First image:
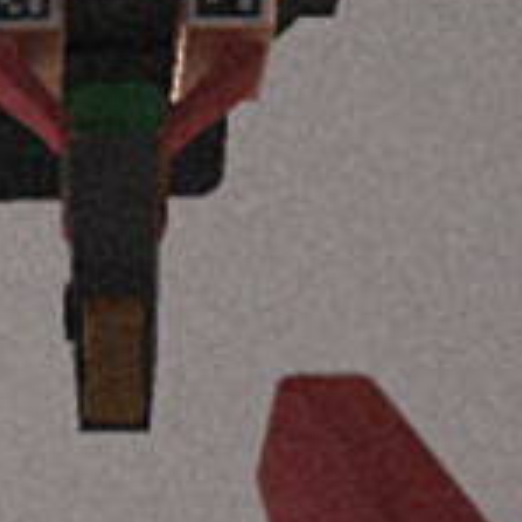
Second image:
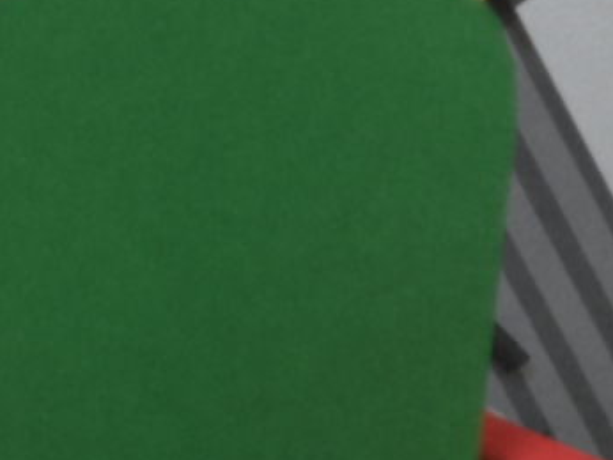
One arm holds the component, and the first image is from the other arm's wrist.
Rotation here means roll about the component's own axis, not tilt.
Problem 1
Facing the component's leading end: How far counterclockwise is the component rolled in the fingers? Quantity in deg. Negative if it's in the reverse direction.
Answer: 3
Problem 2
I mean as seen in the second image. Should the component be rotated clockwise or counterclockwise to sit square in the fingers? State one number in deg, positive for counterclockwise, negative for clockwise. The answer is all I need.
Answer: 3
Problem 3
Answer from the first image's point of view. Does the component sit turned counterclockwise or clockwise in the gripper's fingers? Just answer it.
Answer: counterclockwise
